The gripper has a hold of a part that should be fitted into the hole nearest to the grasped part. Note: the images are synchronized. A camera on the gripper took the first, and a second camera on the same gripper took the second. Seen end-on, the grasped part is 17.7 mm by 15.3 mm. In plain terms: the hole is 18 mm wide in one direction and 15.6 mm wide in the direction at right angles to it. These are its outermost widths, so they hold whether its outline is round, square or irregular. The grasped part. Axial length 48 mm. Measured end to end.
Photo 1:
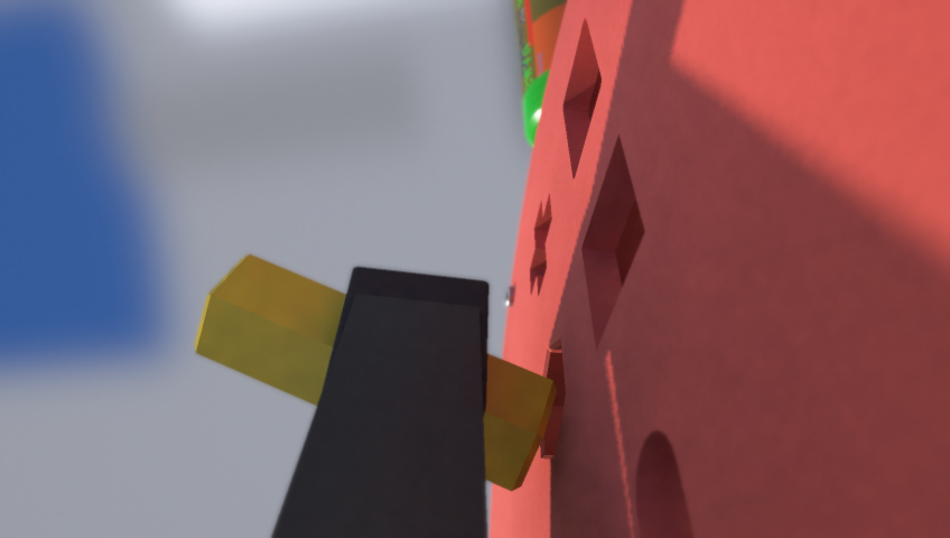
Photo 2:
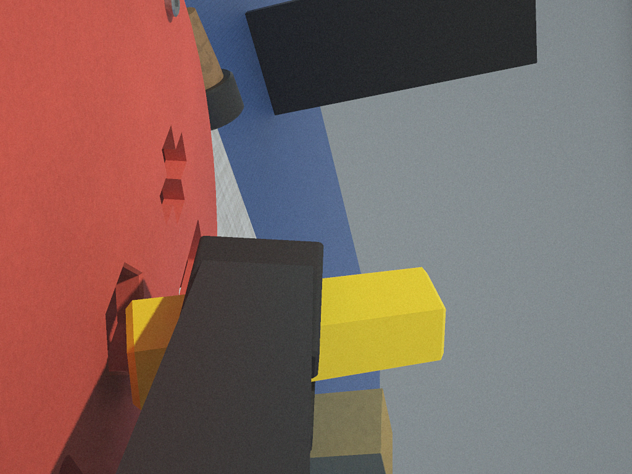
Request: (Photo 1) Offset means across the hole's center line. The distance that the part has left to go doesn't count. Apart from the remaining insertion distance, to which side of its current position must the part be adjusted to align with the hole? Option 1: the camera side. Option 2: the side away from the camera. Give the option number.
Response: 2

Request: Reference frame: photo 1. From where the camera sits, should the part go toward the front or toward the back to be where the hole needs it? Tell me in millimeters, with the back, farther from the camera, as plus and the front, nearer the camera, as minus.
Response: +4 mm

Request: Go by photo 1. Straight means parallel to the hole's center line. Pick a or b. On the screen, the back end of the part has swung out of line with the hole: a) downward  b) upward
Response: b

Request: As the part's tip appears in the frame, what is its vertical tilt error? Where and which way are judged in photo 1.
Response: Tip tilted down

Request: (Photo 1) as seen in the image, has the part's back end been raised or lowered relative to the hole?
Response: it's been raised.

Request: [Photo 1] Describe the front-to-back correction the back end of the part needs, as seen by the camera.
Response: Leaning toward the camera

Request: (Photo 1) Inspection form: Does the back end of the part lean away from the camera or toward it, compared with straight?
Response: The back end leans 4.8° away from the camera.

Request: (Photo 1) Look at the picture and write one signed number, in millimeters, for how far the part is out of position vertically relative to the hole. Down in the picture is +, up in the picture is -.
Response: +6 mm

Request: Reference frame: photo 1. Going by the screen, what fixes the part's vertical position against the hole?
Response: Bring it higher
